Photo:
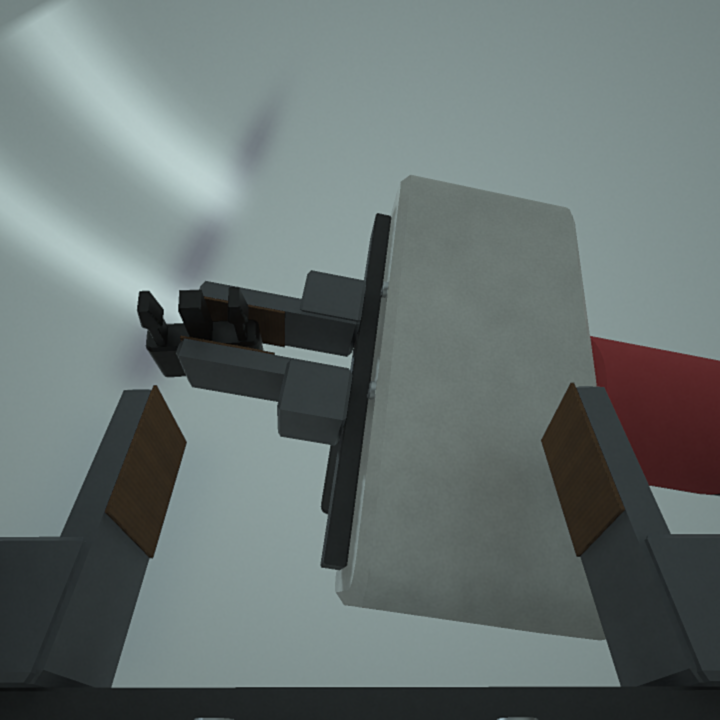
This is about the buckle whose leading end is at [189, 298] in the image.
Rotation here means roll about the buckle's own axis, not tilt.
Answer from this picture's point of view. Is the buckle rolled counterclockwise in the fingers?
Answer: yes
